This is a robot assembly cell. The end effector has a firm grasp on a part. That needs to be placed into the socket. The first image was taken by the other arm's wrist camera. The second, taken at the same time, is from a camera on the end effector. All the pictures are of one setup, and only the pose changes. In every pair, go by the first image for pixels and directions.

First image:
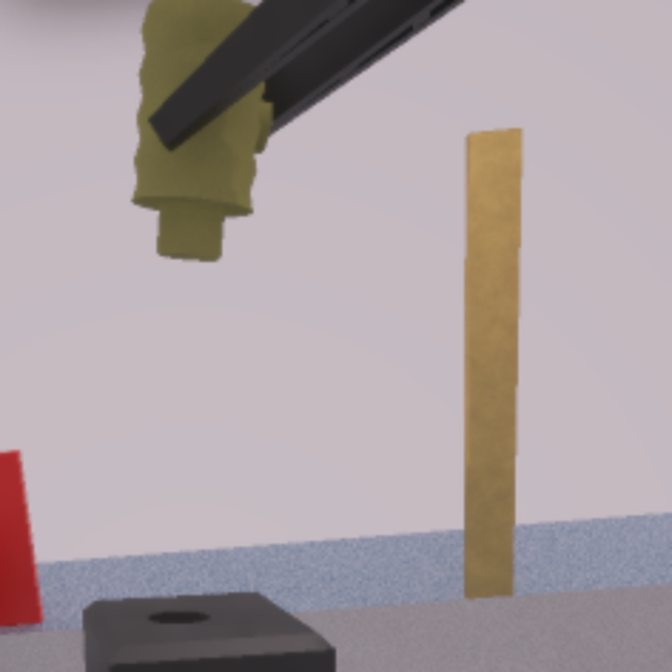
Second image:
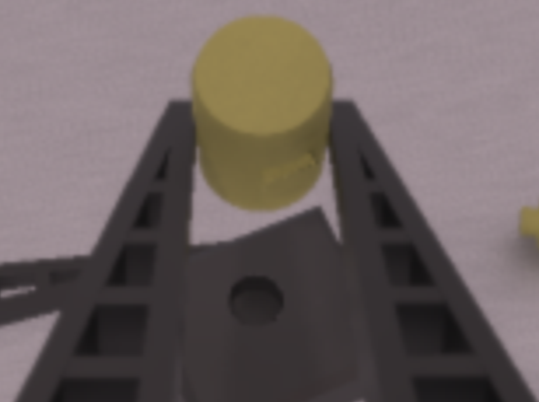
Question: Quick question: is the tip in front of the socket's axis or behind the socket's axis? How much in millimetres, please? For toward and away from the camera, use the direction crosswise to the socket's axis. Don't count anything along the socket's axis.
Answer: 0.7 mm in front
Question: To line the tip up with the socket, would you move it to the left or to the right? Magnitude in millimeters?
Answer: 2.8 mm left
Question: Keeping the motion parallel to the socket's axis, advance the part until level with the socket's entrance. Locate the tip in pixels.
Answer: x=193, y=617

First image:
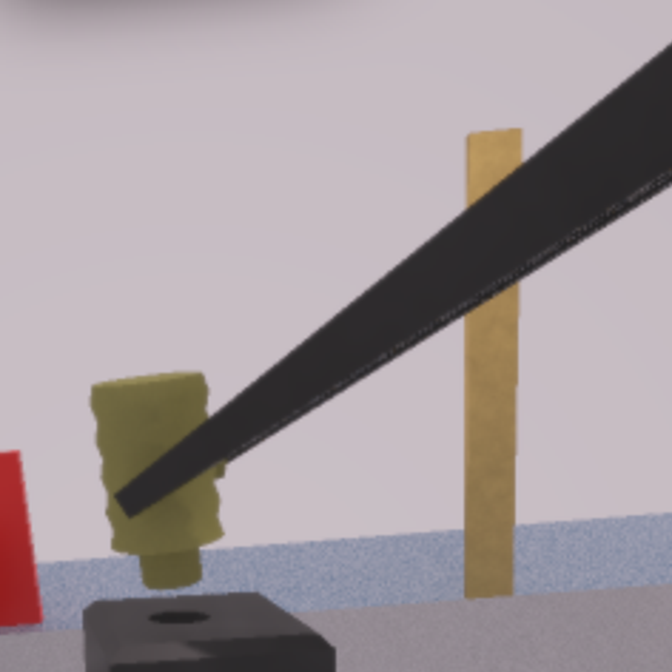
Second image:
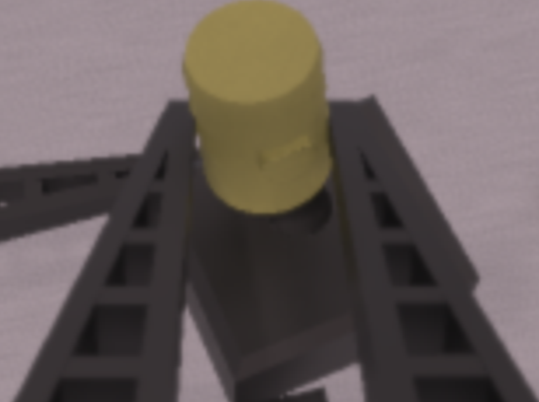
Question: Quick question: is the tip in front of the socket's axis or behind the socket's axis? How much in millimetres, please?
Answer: 4.6 mm in front
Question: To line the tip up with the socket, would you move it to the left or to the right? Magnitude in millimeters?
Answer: 0.9 mm right
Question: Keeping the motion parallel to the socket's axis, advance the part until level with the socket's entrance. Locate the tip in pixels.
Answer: x=173, y=622

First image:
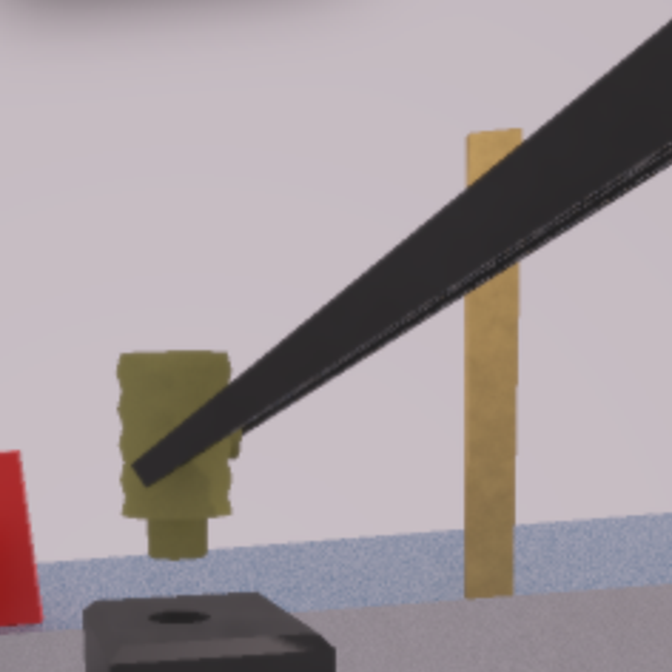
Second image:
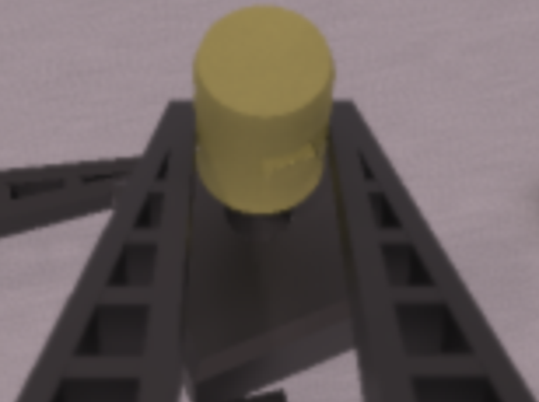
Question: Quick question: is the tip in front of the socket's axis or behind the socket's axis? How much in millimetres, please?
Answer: 0.0 mm
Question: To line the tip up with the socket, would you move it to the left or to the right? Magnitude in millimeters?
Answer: 0.0 mm
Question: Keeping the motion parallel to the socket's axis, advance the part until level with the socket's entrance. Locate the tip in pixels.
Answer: x=178, y=616
